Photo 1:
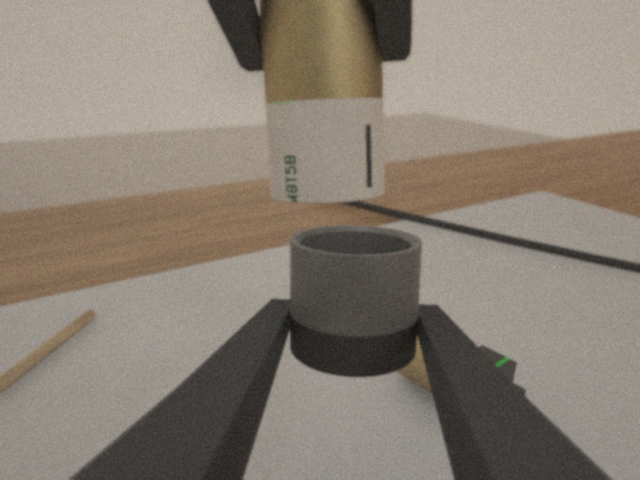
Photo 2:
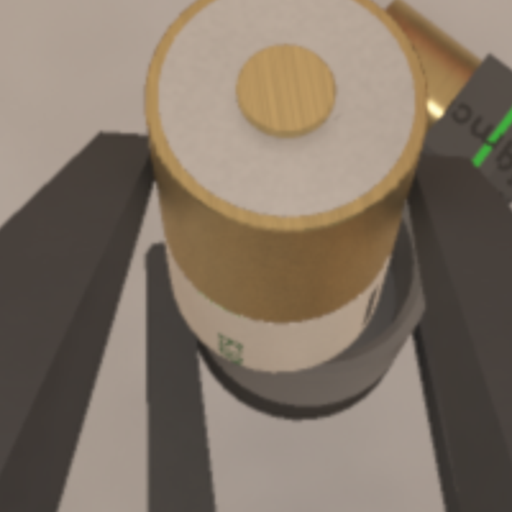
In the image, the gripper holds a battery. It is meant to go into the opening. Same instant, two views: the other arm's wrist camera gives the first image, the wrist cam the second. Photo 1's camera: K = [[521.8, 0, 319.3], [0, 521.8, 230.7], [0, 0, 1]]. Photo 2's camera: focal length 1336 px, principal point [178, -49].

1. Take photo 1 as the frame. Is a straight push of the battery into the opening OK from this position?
Not yet. Swing the battery's rear end 3° to the right, pivoting on its tip. Move the battery 6.8 mm to the right and 4.5 mm further from the camera. Then push it straight in.
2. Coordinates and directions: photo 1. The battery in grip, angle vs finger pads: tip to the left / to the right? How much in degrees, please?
0°
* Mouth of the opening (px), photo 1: [355, 238]
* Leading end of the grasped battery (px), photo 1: [327, 195]
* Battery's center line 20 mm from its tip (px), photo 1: [324, 106]
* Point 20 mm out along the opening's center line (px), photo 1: [358, 155]
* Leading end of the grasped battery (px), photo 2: [275, 265]
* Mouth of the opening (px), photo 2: [314, 251]
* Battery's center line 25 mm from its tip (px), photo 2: [279, 192]
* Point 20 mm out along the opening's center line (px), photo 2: [330, 199]
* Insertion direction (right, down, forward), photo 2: [-0.01, 0.51, 0.86]
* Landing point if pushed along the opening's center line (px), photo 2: [269, 291]
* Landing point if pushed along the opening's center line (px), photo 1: [327, 242]
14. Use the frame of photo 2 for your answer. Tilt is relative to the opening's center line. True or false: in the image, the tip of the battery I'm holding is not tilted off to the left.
True
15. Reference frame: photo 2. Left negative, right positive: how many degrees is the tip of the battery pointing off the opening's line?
3°
